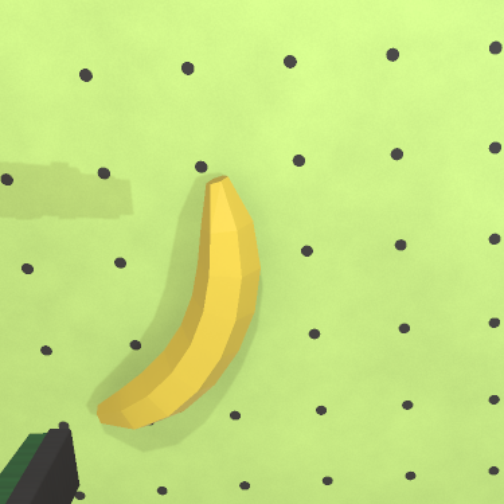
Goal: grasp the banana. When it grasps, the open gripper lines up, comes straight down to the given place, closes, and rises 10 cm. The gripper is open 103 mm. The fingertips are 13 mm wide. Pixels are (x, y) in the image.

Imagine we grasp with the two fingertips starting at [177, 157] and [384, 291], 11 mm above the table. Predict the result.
It slips out of the fingers as they lift.
